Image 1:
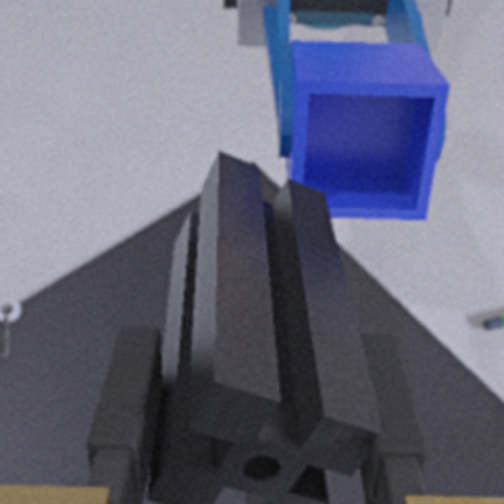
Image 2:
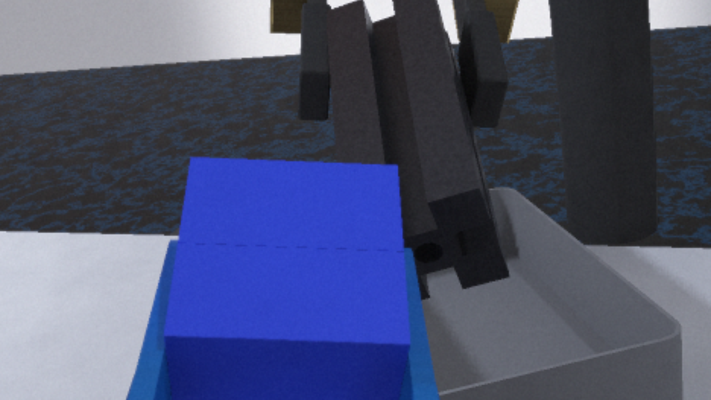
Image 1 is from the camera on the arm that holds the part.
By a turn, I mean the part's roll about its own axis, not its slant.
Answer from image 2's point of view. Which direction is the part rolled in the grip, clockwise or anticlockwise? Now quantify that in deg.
anticlockwise, 23°
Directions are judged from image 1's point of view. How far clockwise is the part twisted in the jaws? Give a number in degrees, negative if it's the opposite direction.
23
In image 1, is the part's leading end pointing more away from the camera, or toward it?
away
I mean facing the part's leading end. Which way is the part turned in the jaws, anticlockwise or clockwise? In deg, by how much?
anticlockwise, 23°
